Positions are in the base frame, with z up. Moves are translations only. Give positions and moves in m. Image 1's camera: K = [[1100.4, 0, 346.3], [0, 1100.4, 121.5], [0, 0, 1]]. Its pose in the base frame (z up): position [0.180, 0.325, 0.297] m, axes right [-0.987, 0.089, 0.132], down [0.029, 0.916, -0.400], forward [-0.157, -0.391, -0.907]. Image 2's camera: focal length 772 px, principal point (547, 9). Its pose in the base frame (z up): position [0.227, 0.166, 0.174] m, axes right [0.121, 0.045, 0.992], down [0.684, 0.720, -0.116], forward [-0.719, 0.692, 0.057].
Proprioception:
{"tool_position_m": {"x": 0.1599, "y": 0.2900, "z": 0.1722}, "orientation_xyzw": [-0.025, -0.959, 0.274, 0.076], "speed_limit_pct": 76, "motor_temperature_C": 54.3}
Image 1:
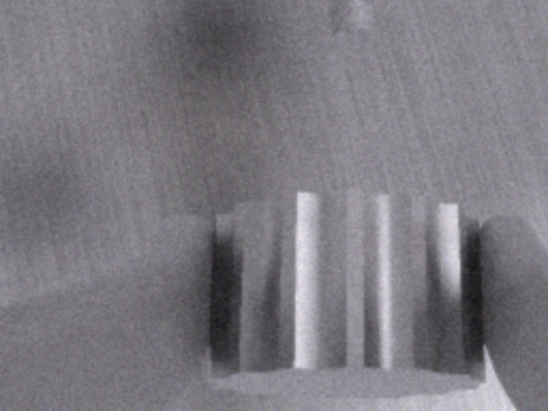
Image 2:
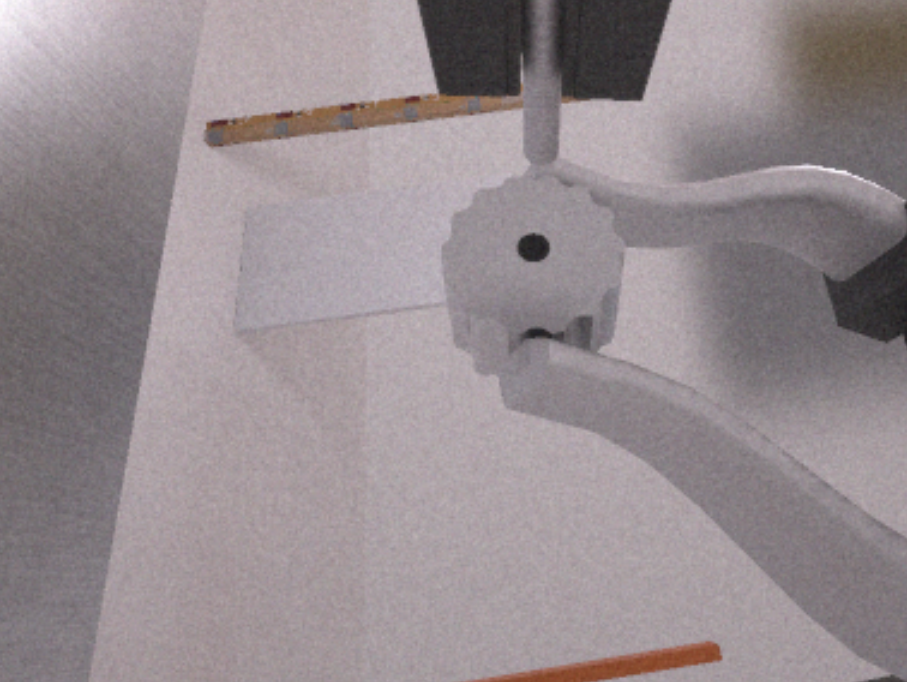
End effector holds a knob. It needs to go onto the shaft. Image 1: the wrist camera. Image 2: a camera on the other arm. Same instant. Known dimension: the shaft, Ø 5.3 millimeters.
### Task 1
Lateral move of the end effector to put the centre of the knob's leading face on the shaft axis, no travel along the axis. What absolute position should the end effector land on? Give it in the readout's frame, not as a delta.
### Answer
{"x": 0.1574, "y": 0.2901, "z": 0.1736}
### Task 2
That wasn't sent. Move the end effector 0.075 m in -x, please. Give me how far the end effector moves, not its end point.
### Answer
{"x": -0.0750, "y": 0.0000, "z": 0.0000}
